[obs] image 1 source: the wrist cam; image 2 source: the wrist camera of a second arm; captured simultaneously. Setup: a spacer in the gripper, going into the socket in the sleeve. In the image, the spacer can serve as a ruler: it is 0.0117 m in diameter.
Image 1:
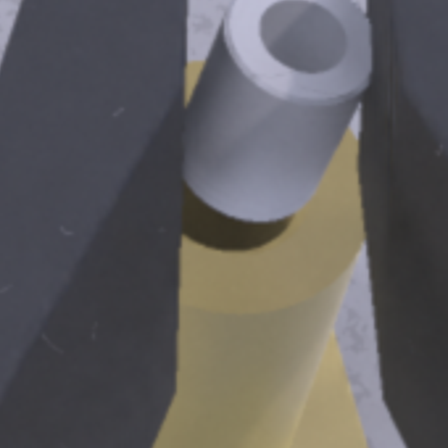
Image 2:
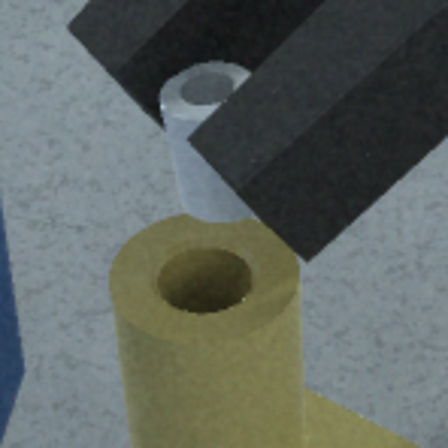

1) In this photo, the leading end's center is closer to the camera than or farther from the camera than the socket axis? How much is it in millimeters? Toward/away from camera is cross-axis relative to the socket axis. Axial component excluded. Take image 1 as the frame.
Closer, 4.4 mm

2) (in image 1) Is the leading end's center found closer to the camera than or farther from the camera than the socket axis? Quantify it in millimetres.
Closer, 4.4 mm

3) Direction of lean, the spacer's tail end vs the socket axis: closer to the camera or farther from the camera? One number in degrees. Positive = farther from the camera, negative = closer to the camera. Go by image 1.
4

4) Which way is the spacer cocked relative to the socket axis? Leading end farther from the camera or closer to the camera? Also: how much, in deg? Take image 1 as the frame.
Closer, 4°

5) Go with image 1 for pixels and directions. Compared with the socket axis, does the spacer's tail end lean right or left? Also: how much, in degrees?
Right, 6°

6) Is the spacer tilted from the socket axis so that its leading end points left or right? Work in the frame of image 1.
Left
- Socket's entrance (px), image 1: (228, 181)
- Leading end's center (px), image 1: (247, 155)
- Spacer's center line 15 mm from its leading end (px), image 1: (299, 42)
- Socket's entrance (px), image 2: (204, 275)
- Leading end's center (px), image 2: (227, 192)
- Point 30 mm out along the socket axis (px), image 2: (188, 91)
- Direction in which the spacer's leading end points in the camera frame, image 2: [0.09, 0.74, 0.67]
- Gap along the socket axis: 11.5 mm
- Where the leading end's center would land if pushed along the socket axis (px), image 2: (232, 258)
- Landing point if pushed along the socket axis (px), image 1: (228, 229)

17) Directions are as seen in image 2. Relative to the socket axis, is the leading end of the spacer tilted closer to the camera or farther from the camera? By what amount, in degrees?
Closer, 4°
